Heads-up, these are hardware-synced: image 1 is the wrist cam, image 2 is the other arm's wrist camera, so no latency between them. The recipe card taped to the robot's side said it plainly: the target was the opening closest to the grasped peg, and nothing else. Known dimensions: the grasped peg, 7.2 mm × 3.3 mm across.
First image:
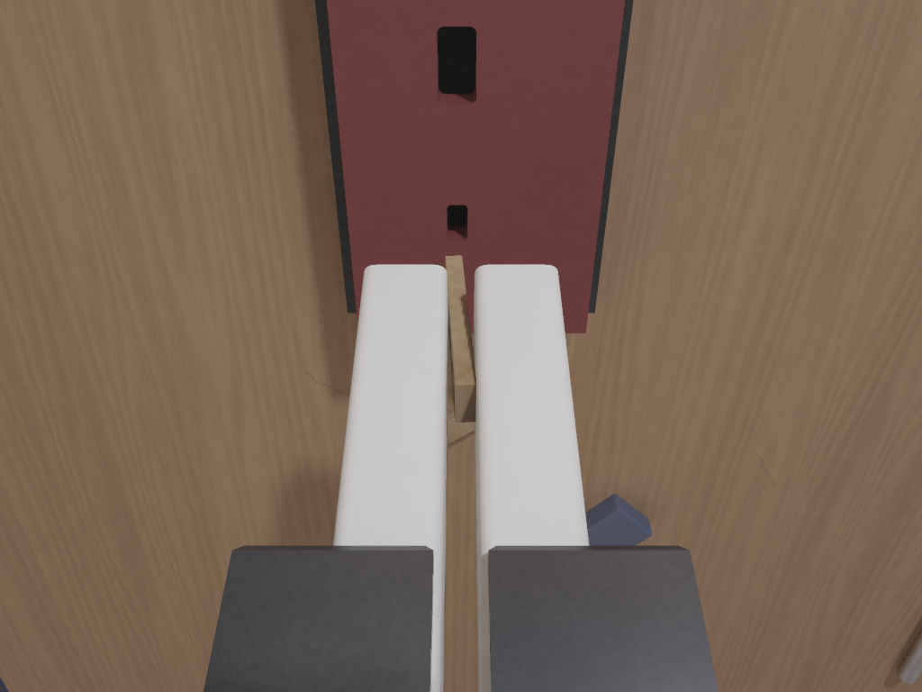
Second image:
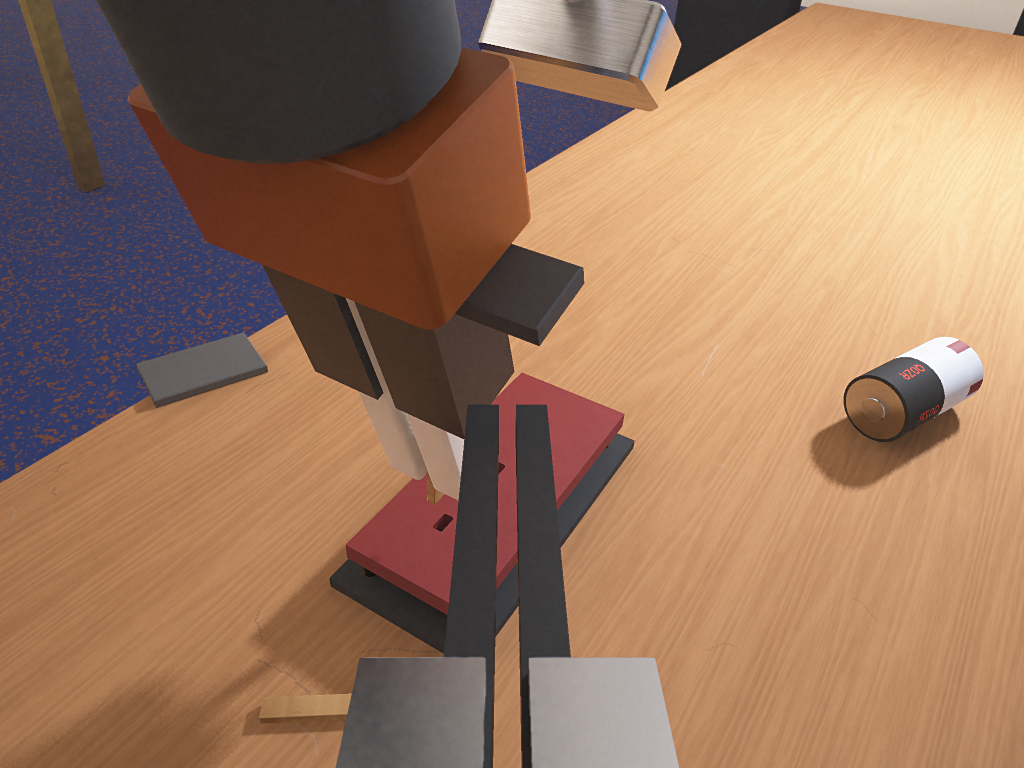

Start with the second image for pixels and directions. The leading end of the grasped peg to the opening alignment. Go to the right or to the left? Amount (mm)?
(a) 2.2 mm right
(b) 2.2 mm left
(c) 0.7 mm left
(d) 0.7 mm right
a
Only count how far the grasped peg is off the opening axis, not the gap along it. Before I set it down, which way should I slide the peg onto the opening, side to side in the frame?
Right
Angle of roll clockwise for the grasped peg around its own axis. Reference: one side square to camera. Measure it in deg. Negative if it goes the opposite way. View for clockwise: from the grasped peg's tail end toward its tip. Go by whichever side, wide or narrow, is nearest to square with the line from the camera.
34
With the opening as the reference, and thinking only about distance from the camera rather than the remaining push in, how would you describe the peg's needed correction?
Further from the camera
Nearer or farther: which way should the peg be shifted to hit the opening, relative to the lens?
Farther
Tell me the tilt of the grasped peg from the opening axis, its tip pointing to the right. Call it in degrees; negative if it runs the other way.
-2
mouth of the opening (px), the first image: (457,223)
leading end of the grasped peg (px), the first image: (453,272)
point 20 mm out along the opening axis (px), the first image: (456,269)
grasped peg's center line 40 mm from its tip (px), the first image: (465,403)
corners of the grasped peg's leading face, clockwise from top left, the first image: (444,255), (462,255), (462,288), (445,288)
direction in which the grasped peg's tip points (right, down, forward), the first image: [-0.05, -0.57, 0.82]
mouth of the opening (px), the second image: (443,522)
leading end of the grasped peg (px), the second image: (436,496)
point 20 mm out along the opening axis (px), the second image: (442,484)
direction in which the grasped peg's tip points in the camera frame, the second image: [-0.09, 0.77, 0.64]
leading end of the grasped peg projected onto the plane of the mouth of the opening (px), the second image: (437,526)
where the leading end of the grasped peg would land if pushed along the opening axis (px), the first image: (454,235)
